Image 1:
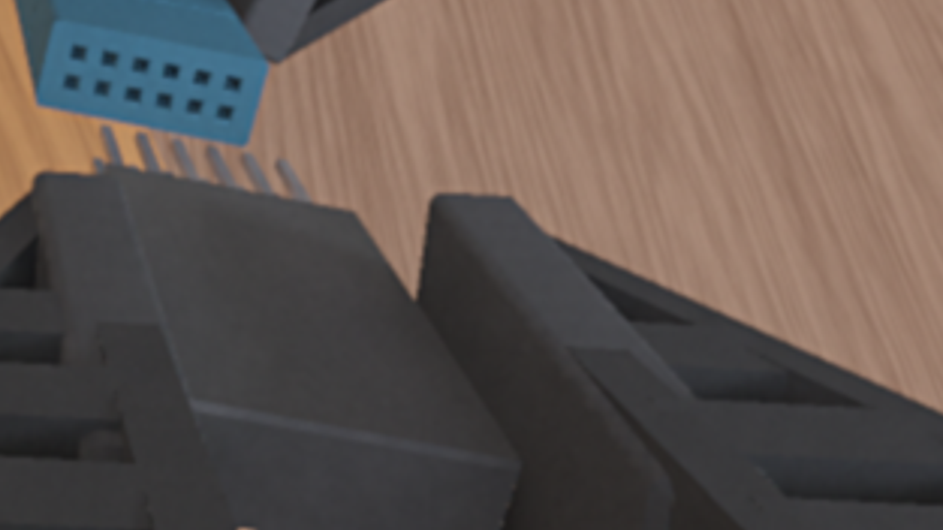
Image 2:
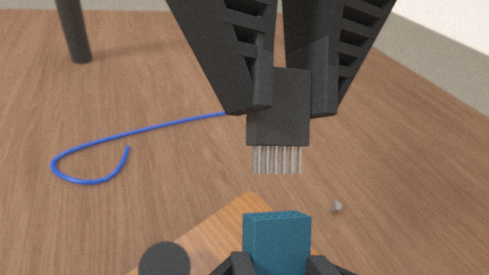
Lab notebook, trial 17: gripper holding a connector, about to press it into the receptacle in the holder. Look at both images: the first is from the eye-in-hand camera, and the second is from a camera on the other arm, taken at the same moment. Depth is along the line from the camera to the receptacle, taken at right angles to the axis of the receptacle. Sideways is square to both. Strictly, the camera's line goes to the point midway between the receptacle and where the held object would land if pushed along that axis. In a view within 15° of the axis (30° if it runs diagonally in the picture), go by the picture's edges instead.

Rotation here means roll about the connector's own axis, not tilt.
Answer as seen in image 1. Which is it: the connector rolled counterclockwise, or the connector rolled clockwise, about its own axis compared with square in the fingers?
clockwise

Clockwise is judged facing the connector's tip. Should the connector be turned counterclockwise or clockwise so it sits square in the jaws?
clockwise

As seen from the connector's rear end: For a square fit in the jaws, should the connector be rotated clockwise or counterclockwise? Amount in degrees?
9° counterclockwise

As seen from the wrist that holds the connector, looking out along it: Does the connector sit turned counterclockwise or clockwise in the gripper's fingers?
clockwise
